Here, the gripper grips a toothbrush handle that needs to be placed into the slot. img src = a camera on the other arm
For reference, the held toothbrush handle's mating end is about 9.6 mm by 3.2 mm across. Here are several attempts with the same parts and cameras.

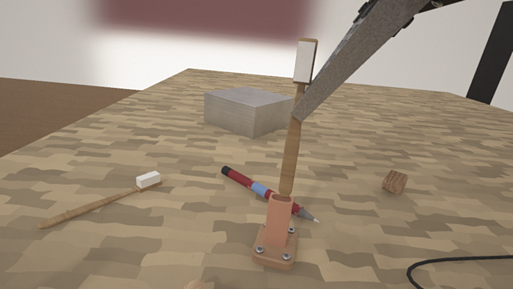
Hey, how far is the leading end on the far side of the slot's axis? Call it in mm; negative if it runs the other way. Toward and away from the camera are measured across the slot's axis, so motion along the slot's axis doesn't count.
-0.3

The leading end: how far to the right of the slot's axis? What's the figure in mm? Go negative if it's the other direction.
+1.7

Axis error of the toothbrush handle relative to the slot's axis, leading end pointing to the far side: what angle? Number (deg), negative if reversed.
0
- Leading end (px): (284, 195)
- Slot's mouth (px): (281, 198)

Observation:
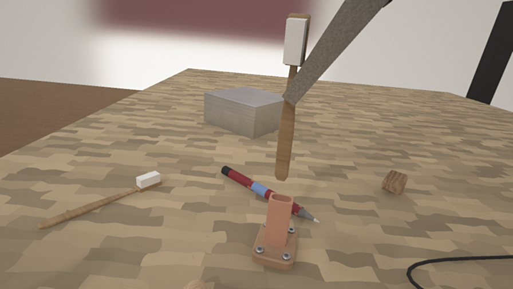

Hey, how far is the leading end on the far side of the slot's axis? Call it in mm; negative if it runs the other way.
+0.2

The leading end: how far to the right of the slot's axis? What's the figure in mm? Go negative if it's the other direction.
-2.4

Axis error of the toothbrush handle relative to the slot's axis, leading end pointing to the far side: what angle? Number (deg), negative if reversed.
+8
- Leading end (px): (280, 179)
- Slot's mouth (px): (281, 198)

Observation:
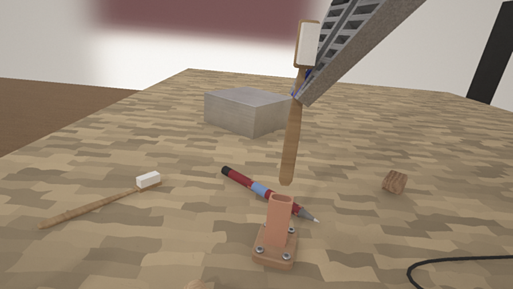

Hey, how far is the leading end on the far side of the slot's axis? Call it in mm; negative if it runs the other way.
-1.4

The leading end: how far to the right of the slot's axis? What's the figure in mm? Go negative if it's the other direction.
+0.9

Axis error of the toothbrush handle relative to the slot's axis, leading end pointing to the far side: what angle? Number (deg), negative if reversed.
0
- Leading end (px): (284, 185)
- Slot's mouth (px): (281, 198)

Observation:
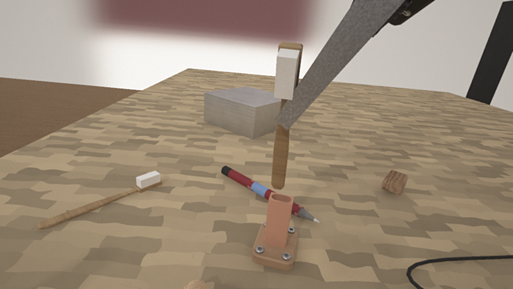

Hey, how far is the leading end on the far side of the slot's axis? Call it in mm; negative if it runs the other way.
+2.7

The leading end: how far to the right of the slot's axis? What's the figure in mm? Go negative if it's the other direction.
-3.9

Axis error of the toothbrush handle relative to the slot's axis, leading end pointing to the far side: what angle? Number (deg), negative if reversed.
+20
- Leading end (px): (277, 188)
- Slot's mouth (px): (281, 198)

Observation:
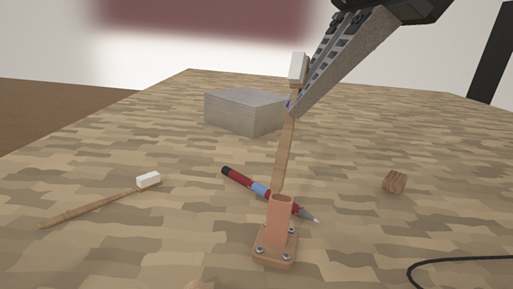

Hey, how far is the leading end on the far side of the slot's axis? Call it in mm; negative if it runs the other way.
+0.5

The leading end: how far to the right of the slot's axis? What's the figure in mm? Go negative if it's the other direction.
-5.2

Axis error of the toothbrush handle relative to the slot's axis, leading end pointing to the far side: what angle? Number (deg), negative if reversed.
-29
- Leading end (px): (274, 193)
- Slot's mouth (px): (281, 198)

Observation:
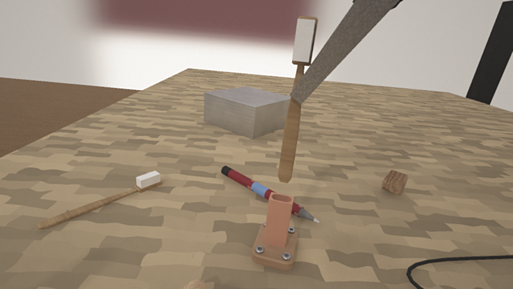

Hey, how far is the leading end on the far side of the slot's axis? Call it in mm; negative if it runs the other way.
0.0

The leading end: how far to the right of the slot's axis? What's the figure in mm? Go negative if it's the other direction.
0.0

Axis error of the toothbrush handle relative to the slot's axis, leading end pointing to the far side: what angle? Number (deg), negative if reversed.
0
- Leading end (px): (283, 181)
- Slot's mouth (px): (281, 198)

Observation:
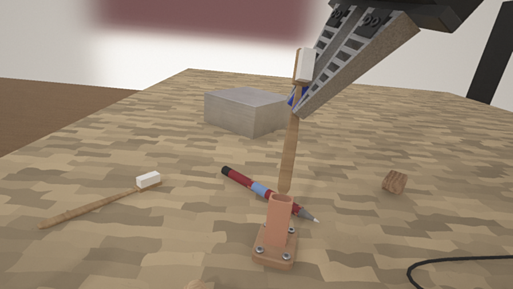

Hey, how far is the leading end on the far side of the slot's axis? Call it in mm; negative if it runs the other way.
+5.0

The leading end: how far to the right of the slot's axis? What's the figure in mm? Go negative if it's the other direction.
+0.4

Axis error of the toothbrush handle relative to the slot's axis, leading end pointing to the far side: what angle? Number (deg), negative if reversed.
-19
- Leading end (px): (282, 193)
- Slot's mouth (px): (281, 198)

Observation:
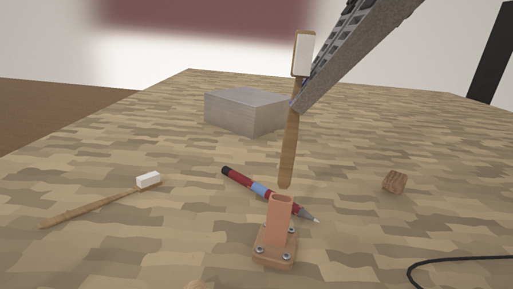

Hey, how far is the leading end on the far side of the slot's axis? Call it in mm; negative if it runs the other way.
+2.8

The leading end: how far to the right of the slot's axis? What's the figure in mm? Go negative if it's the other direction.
+0.1

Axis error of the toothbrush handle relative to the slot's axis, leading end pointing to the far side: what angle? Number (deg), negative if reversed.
+2
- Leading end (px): (283, 188)
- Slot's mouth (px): (281, 198)
